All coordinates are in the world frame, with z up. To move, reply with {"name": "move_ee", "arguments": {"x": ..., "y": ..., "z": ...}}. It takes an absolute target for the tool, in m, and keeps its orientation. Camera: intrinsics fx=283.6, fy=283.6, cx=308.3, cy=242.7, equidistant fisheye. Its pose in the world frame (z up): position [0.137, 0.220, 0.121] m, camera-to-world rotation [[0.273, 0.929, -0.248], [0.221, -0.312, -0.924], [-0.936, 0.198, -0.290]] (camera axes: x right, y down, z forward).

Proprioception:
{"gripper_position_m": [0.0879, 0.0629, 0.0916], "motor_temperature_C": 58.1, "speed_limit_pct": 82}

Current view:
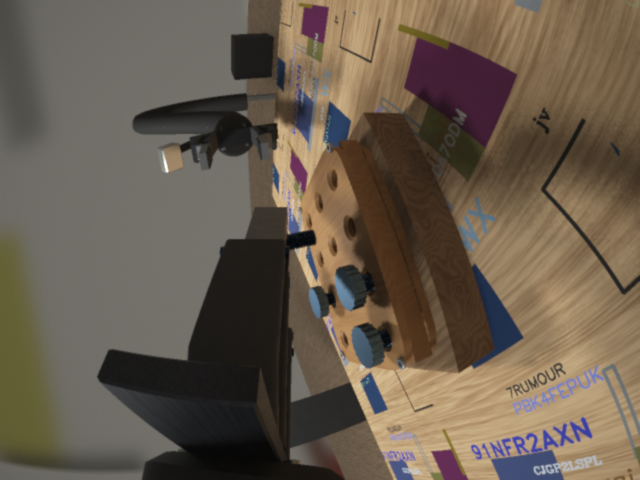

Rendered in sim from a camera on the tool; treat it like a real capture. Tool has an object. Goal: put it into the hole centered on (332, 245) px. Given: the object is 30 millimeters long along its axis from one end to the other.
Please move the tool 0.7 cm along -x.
{"name": "move_ee", "arguments": {"x": 0.0809, "y": 0.0629, "z": 0.0916}}
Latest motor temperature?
58.1 C
